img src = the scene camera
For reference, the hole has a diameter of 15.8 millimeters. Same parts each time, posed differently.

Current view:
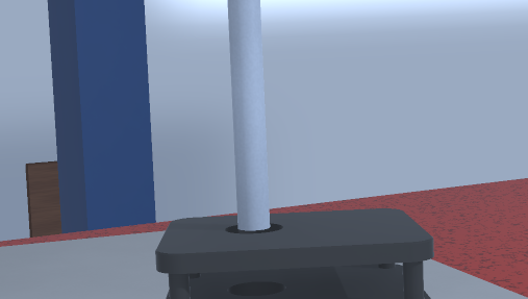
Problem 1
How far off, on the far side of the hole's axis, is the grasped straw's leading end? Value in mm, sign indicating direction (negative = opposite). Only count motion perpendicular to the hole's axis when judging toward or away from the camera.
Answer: 0.0

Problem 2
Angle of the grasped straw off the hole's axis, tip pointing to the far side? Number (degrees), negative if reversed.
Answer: 0

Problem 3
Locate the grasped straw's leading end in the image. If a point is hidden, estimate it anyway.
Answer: [254, 227]

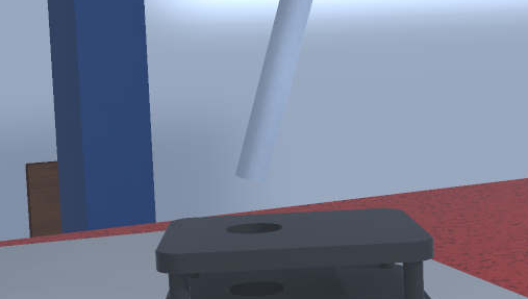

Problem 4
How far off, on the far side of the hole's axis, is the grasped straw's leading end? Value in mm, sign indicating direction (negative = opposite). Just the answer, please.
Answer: 2.0

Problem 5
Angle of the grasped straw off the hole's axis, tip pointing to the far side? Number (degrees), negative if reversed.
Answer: 0

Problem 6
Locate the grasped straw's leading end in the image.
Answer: [250, 178]

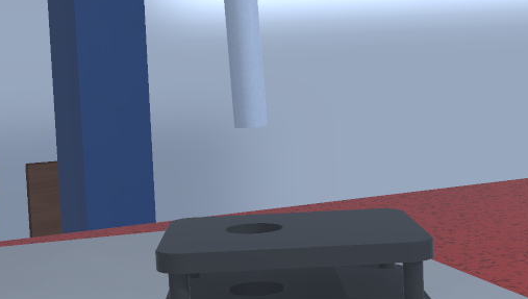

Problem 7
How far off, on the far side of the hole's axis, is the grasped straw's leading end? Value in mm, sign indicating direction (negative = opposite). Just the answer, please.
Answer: -4.0

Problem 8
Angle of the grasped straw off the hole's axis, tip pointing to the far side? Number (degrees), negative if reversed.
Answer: 2

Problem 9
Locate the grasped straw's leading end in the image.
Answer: [250, 126]

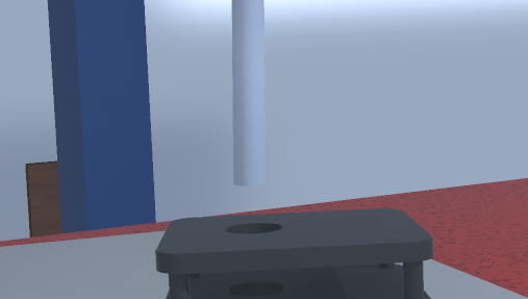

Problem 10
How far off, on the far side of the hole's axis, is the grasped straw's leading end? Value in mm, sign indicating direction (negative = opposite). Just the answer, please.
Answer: 4.6

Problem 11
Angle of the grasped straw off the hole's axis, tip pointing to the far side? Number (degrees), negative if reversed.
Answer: 2

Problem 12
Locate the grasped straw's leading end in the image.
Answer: [249, 183]

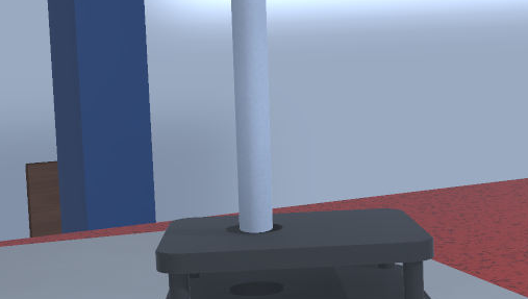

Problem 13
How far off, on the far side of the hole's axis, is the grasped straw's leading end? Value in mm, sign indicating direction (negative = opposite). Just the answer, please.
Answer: -7.6

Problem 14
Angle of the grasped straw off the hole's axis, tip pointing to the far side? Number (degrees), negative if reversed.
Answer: 7

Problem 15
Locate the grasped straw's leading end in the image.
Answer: [256, 227]

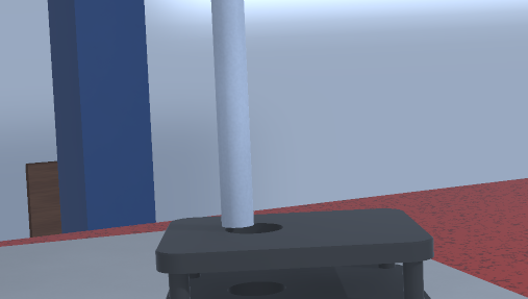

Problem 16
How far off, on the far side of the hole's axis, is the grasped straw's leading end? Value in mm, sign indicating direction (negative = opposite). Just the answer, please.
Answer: 0.5

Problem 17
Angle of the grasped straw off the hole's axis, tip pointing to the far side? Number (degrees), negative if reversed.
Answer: 0

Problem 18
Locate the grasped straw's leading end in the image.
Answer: [237, 225]

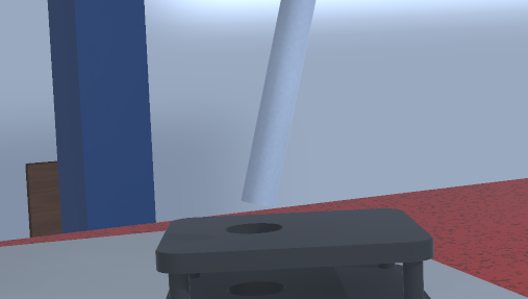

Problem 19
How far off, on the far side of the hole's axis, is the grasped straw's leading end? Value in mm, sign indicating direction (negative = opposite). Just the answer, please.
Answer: -16.4

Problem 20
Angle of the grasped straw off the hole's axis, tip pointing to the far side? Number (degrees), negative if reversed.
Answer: -4

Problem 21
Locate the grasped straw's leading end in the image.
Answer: [257, 203]
